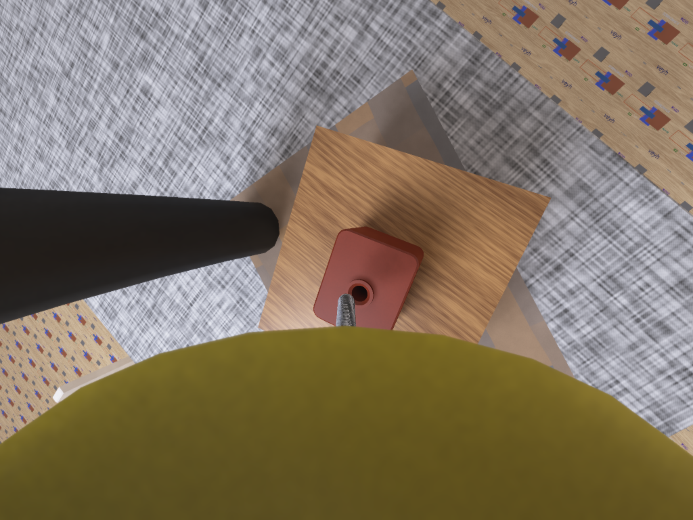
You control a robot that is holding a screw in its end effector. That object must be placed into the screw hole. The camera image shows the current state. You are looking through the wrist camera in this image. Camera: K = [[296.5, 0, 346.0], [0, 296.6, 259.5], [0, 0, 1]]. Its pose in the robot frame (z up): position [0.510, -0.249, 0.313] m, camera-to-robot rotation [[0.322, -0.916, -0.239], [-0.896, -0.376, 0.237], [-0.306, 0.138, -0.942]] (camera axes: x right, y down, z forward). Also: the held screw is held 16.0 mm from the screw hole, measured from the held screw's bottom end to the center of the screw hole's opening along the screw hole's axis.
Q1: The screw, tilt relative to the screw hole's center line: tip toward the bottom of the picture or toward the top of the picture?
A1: Up
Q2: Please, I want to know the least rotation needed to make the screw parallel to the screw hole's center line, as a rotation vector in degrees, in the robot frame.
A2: [-18, -1, 0]
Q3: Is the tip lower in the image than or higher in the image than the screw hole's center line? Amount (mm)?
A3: Higher, 0.6 mm
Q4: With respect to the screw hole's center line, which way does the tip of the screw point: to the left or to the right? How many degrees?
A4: Left, 17 degrees
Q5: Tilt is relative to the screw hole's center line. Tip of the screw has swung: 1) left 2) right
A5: 1
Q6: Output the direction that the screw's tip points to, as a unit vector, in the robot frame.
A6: [-0.02, 0.31, -0.95]
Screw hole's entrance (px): x=358, y=294
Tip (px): x=346, y=301
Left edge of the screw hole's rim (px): x=350, y=293
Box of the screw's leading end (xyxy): [338, 293, 354, 308]
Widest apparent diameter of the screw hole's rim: 17 px
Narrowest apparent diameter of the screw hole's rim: 15 px
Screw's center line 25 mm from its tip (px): x=346, y=323
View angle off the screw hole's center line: 21 degrees
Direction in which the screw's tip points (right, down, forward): [0.01, -0.23, 0.97]
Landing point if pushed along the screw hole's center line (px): x=355, y=293
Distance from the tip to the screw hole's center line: 1.8 mm
